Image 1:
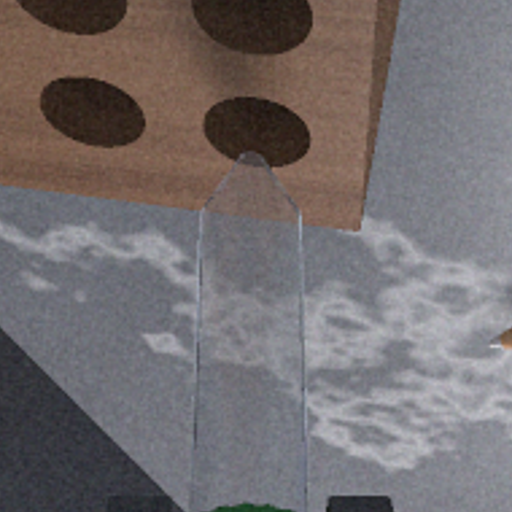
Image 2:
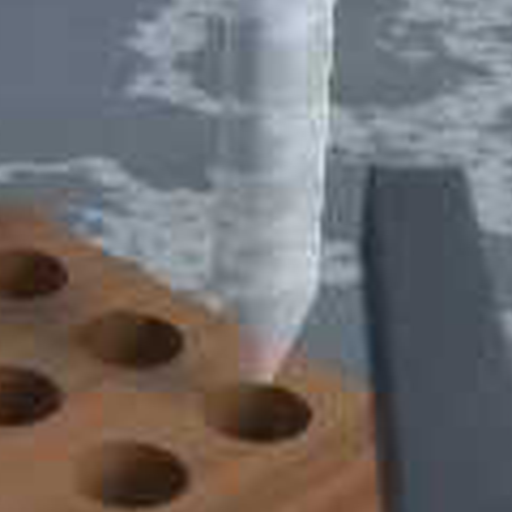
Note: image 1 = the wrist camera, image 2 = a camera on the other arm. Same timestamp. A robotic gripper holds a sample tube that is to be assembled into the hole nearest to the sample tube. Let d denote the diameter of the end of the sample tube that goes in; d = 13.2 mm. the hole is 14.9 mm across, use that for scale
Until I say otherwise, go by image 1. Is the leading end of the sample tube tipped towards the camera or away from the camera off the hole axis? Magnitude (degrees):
14° away
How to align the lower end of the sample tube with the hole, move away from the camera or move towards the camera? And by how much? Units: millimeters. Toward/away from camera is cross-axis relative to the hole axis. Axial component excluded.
0.0 mm
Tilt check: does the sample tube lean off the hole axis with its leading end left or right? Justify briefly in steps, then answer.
Leading end at (250, 160)
50 mm back along its center line: (249, 456)
If it were straight, that would be at (176, 497)
The difference has a component of 61.1 px right
At about 8.61 px/mm, that's 61.1 / 8.61 = 7.1 mm
Its rear end leans asin(7.1 / 50) = 8° that way, so its leading end points left
So: Left
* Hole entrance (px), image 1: (256, 133)
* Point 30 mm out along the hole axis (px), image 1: (215, 322)
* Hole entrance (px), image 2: (254, 411)
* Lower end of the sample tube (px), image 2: (258, 381)
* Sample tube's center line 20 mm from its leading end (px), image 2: (267, 229)
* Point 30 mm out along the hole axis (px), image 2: (278, 206)
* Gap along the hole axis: 4.6 mm
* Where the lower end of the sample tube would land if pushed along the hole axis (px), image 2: (254, 411)
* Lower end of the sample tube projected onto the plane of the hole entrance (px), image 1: (256, 133)
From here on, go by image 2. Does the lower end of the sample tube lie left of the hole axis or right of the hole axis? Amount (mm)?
0.0 mm
